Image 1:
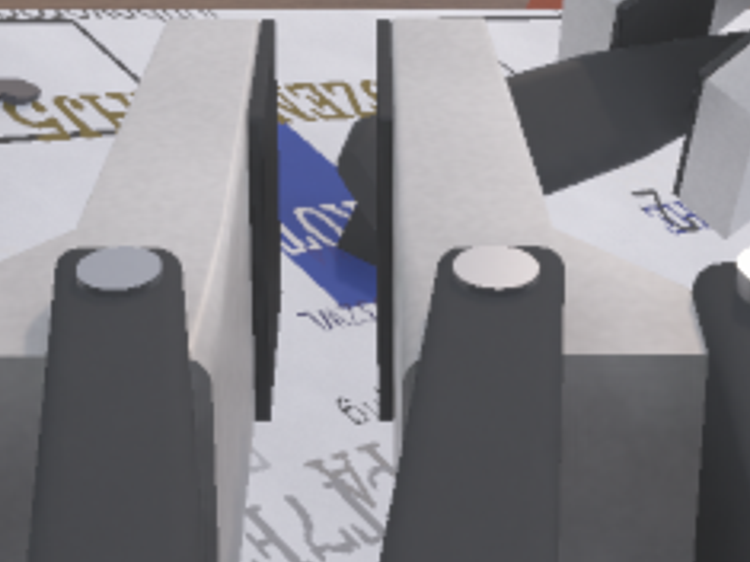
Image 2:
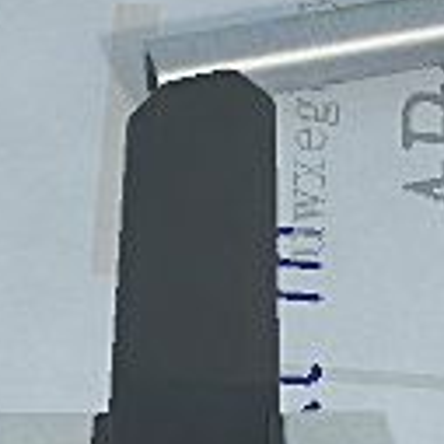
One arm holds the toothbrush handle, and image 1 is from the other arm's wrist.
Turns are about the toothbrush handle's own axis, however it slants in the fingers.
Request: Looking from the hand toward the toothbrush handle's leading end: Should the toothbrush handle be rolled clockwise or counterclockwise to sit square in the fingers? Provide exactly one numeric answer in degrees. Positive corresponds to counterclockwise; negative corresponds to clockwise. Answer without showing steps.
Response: -16
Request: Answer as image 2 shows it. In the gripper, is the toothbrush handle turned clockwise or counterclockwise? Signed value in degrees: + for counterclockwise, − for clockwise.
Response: +16
